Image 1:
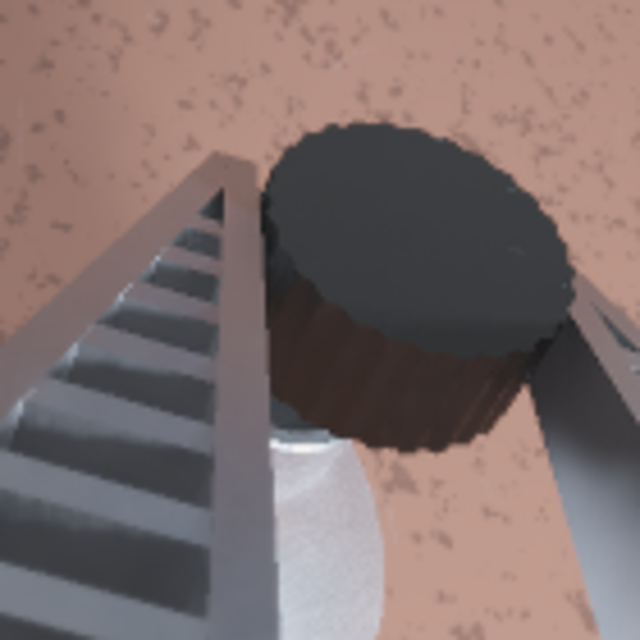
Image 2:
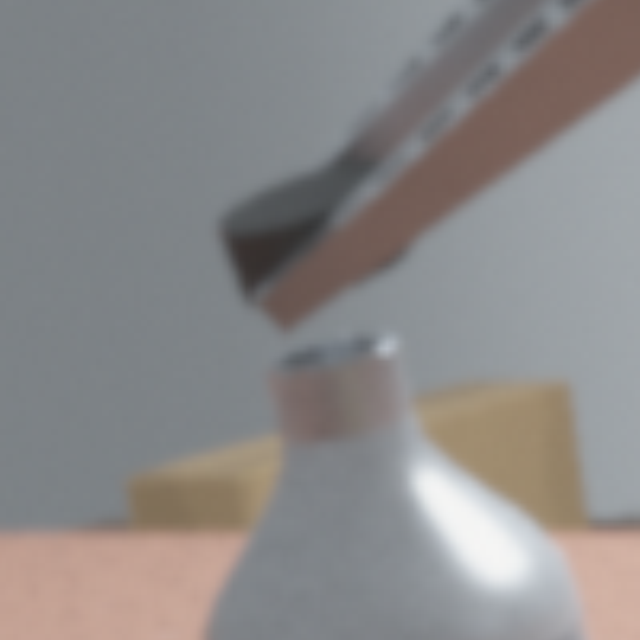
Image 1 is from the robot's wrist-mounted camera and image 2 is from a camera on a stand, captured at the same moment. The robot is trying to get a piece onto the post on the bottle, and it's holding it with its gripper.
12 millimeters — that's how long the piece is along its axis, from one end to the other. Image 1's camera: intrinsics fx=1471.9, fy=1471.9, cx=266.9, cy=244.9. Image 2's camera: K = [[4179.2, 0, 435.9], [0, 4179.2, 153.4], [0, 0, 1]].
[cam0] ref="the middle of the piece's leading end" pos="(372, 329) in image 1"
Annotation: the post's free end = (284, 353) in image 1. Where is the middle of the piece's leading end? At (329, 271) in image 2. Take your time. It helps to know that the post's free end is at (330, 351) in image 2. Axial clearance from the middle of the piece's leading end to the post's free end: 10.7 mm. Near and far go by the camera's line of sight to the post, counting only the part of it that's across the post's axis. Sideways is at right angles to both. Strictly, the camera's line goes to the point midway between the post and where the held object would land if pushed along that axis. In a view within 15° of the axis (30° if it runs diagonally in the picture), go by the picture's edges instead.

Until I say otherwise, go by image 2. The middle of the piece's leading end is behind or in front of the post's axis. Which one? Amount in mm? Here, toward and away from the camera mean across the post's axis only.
behind, 4.4 mm
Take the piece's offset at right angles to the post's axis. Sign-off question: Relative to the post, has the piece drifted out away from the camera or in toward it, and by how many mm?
Out away from the camera, 4.4 mm
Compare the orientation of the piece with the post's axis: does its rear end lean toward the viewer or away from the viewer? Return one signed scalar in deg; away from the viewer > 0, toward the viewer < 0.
-5
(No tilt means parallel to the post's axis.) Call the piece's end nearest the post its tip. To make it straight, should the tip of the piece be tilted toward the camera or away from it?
The tip should be tilted 5° toward the camera.
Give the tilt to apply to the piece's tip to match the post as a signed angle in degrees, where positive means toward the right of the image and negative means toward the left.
-8°
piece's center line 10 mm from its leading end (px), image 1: (415, 247)
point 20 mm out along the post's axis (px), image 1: (375, 227)
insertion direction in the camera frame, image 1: [-0.36, 0.56, 0.75]
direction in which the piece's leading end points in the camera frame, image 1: [-0.29, 0.69, 0.66]
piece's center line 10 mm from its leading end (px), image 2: (306, 208)
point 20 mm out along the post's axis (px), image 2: (302, 216)
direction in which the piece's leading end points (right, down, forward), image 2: [0.33, 0.91, 0.24]
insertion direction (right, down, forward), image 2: [0.20, 0.97, 0.15]
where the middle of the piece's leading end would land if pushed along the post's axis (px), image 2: (344, 342)
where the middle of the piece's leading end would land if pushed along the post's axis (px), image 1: (323, 390)
